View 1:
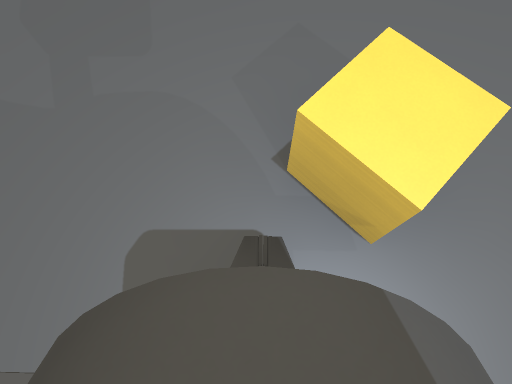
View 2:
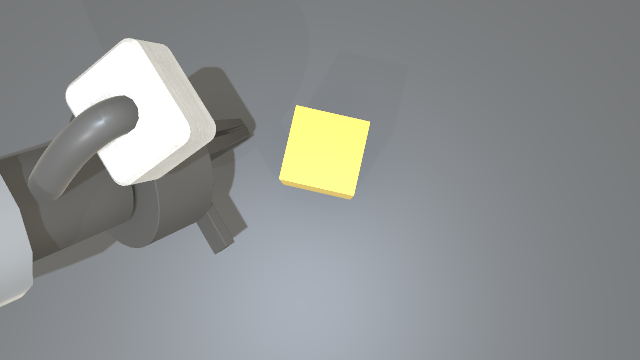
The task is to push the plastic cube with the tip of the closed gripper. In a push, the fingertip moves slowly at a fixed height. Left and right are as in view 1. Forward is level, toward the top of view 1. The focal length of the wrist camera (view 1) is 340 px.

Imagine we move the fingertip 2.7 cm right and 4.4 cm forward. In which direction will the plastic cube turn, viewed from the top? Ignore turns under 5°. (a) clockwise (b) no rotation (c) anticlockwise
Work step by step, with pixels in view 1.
The push goes from (262, 242) to (338, 120).
In view 1, it goes mostly up.
The center of mass is at (379, 144). Projected to the push's height, it's at (373, 153).
The push's line passes left of the center of mass.
Pushing up, left of the center of mass, turns it clockwise.
Answer: a
